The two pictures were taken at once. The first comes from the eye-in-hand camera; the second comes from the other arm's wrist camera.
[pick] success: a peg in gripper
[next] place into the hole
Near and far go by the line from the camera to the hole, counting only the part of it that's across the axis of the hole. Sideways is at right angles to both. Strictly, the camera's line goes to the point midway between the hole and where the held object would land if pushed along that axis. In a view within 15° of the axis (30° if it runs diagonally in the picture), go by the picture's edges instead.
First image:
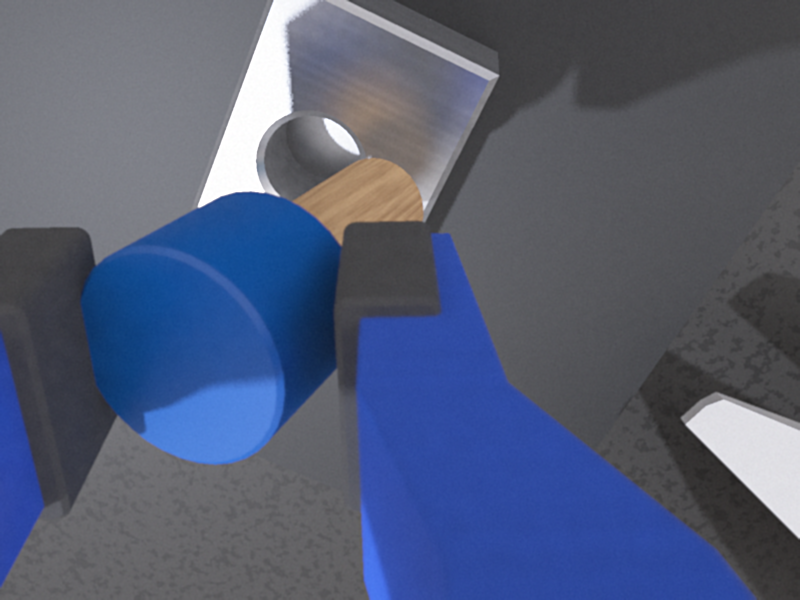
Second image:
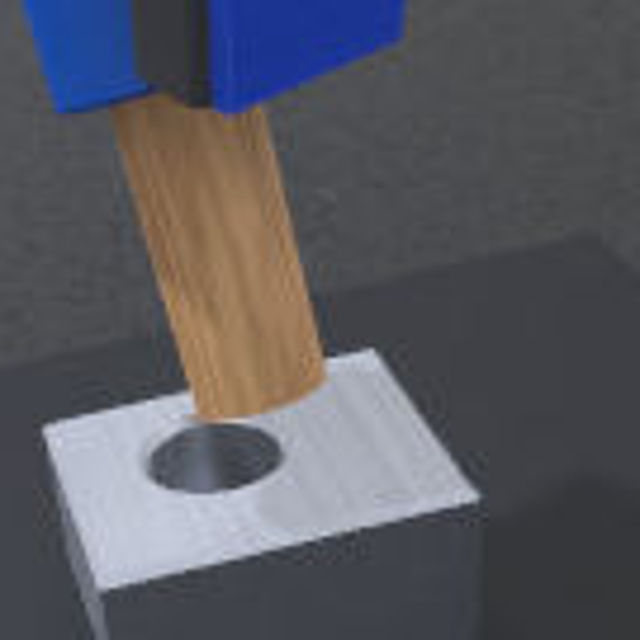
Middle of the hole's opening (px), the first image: [311, 166]
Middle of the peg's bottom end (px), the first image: [378, 205]
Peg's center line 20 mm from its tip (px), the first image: [306, 260]
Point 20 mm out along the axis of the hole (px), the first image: [281, 215]
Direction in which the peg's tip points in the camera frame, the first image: [0.38, -0.40, 0.83]
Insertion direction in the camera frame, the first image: [0.09, -0.44, 0.89]
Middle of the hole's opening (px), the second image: [213, 450]
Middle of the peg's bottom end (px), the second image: [261, 394]
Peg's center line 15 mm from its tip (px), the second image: [218, 232]
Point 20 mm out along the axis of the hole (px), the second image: [192, 266]
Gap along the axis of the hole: 11.3 mm
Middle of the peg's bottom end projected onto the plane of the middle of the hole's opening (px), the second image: [269, 495]
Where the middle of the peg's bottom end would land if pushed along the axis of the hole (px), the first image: [387, 179]

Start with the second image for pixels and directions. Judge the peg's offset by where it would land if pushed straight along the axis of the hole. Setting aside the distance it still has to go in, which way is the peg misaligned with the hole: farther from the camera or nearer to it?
Nearer

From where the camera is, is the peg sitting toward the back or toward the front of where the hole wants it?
front

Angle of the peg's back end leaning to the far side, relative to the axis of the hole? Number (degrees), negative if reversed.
14

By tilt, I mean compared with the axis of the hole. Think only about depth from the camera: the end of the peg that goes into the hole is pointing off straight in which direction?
Toward the camera

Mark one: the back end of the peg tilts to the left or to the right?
left

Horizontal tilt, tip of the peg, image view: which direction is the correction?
Left
